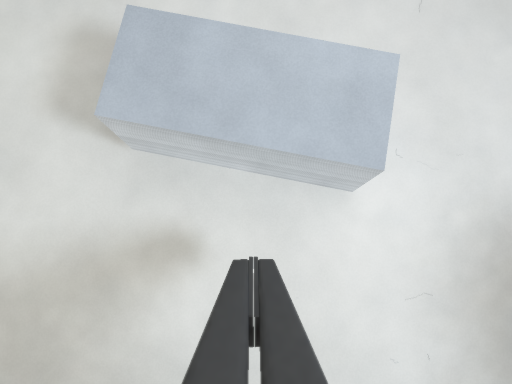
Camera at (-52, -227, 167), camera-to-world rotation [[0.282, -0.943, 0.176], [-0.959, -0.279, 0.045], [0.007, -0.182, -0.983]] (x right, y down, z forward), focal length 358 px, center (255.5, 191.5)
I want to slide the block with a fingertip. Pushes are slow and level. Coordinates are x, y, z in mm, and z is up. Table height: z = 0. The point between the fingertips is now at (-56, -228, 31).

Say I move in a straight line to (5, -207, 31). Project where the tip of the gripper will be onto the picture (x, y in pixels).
(247, 107)

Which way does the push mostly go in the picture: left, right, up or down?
up

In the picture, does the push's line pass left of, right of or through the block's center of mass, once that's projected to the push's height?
Through it

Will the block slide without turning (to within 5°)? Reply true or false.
true

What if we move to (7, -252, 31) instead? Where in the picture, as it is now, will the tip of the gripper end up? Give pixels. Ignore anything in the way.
(354, 133)

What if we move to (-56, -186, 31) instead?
(147, 238)
